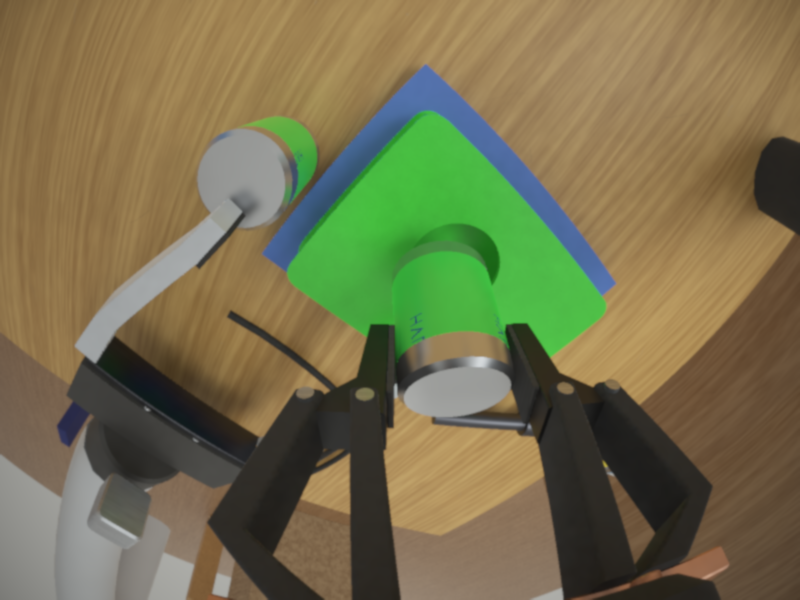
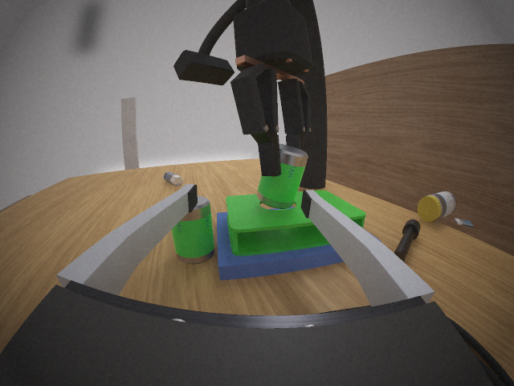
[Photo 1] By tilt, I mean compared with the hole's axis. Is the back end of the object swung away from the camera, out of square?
Yes
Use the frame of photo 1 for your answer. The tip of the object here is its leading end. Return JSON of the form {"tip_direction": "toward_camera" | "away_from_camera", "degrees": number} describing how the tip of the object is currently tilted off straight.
{"tip_direction": "toward_camera", "degrees": 15}
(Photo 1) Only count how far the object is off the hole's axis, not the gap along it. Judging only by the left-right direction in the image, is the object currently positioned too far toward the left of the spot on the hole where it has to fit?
Yes
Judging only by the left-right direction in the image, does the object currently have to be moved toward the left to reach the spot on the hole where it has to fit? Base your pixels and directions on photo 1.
No
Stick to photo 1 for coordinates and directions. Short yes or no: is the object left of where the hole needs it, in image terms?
Yes
